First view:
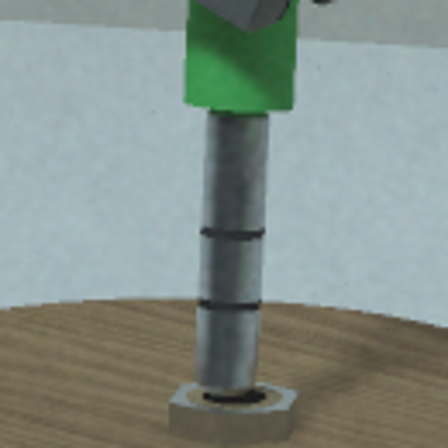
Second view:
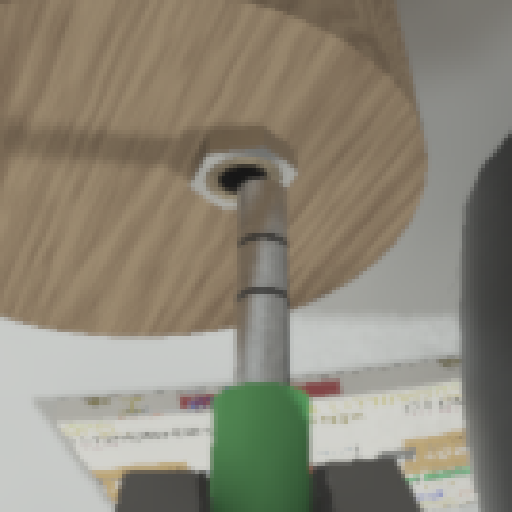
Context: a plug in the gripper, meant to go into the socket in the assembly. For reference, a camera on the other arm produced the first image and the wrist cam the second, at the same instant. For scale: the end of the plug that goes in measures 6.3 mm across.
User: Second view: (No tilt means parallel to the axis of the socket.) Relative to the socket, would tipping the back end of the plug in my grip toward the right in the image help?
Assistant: Yes
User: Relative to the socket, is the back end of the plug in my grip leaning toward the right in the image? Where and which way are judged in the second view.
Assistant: No
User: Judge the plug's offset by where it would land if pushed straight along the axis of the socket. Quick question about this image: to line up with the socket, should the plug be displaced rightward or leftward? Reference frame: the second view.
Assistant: It should be displaced leftward.
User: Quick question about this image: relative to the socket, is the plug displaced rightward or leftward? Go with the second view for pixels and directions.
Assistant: It's displaced rightward.
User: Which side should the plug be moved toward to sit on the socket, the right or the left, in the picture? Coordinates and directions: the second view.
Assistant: left
